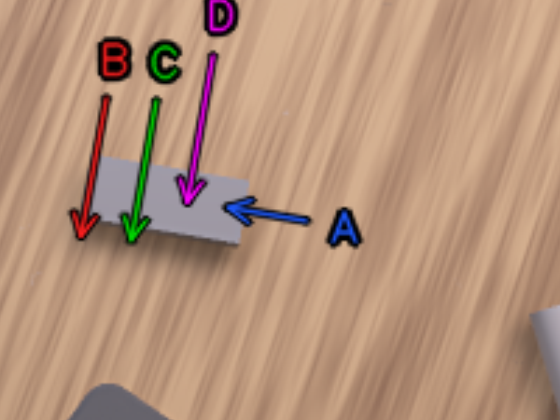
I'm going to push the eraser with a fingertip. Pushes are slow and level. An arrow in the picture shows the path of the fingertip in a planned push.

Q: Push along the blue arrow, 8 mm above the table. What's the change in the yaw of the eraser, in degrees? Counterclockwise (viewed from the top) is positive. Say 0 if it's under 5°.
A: 0
